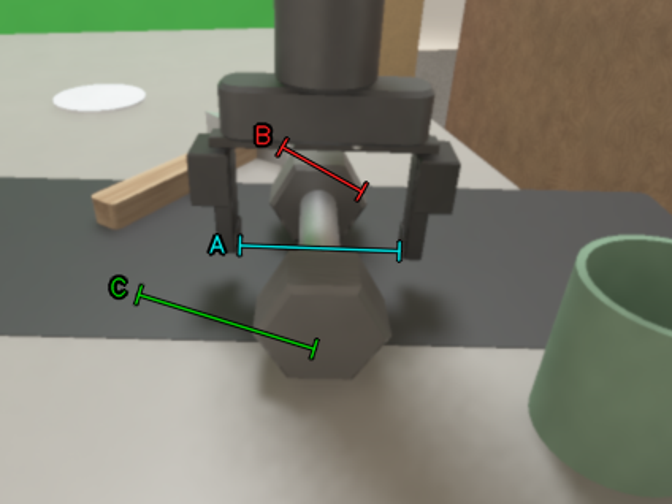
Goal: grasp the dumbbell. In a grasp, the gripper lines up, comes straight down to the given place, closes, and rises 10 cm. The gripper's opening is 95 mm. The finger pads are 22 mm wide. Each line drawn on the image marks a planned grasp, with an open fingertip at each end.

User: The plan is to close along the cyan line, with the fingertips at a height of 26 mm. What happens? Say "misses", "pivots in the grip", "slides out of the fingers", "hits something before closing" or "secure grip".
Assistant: secure grip
